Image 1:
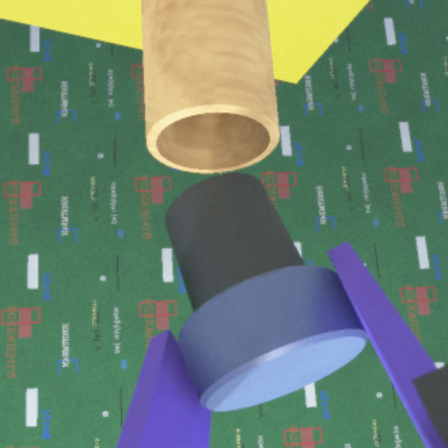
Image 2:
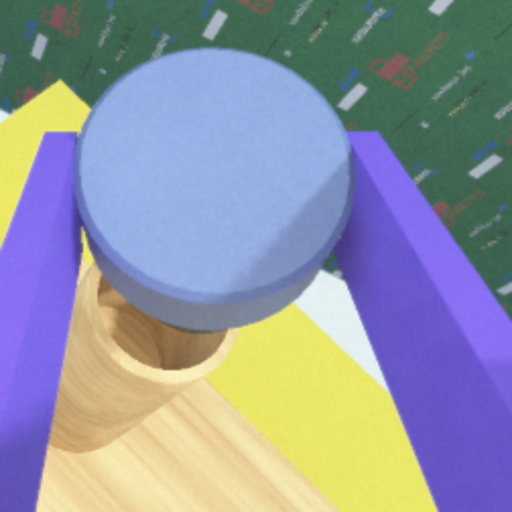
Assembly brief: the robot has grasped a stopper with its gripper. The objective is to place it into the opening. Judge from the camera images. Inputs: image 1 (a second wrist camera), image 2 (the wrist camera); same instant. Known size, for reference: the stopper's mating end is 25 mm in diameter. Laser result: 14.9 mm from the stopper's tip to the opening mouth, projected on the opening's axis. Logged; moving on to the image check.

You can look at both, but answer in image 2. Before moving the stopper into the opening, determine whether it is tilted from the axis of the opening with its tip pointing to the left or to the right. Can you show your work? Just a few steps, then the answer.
Tip at (199, 265)
30 mm back along its center line: (209, 197)
If it were straight, that would be at (278, 184)
The difference has a component of 66.2 px to the left
At about 6.79 px/mm, that's 66.2 / 6.79 = 9.7 mm
Its tail end leans asin(9.7 / 30) = 19° that way, so its tip points to the right
=> Right
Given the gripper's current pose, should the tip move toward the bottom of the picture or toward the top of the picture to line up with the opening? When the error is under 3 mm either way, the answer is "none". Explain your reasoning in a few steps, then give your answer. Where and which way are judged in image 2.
Tip at (199, 265), opening at (165, 300)
Gap along the axis ≈ 14.9 mm
Pushed straight in, it lands at (170, 295)
Its miss has a component of 5.5 px toward the top of the picture
Scale that way ≈ 5.16 px/mm
Offset = 5.5 / 5.16 = 1.1 mm
=> none
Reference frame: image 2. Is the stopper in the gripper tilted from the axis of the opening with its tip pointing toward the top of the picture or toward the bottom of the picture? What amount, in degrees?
5° up
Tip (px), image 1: (215, 208)
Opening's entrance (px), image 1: (213, 144)
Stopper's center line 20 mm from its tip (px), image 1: (247, 284)
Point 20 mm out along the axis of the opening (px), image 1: (218, 227)
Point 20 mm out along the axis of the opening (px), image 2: (206, 259)
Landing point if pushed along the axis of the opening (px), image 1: (211, 146)
